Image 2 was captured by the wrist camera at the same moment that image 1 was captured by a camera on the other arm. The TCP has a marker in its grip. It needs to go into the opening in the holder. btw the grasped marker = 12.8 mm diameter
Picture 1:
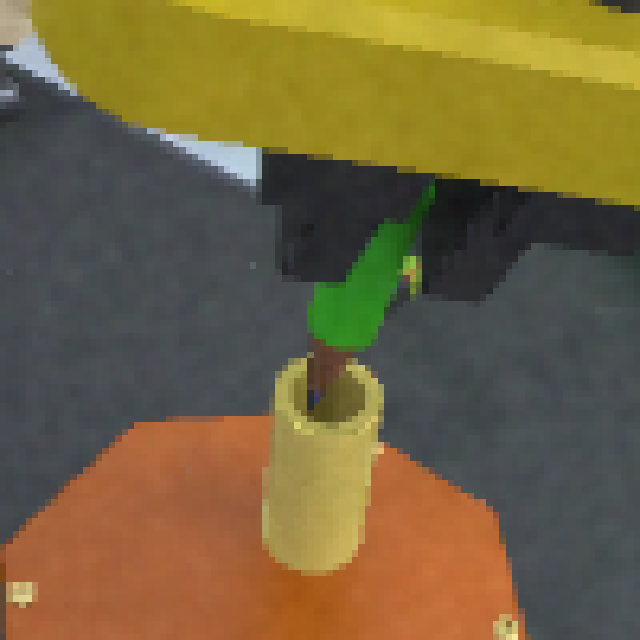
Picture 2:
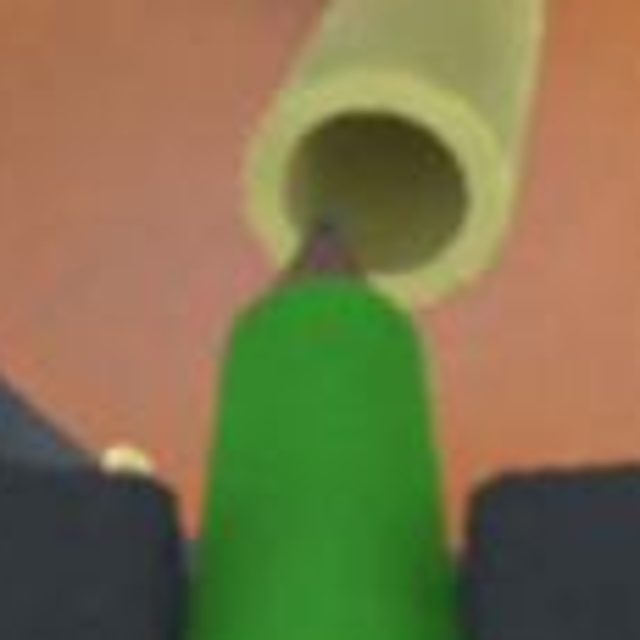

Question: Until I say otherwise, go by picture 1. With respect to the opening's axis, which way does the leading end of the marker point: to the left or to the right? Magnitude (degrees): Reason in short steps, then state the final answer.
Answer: Leading end at (309, 406)
30 mm back along its center line: (354, 291)
If it were straight, that would be at (322, 295)
The difference has a component of 31.3 px to the right
At about 5.78 px/mm, that's 31.3 / 5.78 = 5.4 mm
Its rear end leans asin(5.4 / 30) = 10° that way, so its leading end points to the left
=> Left, 10°

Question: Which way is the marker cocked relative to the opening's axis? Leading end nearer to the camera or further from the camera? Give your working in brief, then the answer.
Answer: If it were straight, the marker would be seen about 40° from end-on
It's seen about 45° from end-on
Its rear end leans 45 - 40 = 5° further from the camera, so its leading end points nearer to the camera
=> Nearer

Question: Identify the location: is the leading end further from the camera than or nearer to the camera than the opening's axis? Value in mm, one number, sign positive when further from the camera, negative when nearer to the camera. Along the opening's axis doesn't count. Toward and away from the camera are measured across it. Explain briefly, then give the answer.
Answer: Picture 1: leading end at (309, 406), opening at (328, 394)
Picture 2: leading end at (322, 225), opening at (374, 194)
Let g be the gap along the axis, d the offset away from picture 1's camera, and s the offset to the right in picture 1
s ≈ -3.3 mm
In picture 1 it looks -2.6 mm out along the axis: 0.65 g + 0.76 d + 0.01 s = -2.6
In picture 2 it looks 3.7 mm out along the axis: 0.46 g - 0.88 d - 0.12 s = 3.7
Solving: g = 0.3 mm, d = -3.6 mm
=> -3.6
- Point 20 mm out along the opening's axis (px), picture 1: (337, 322)
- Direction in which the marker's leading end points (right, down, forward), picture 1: [-0.29, 0.65, 0.71]
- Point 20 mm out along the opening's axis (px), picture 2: (322, 324)
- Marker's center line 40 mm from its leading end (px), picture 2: (322, 522)
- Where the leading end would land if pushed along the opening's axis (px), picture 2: (323, 224)
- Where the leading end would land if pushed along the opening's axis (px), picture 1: (309, 407)

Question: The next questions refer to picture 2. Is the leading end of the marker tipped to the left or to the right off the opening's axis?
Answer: Left
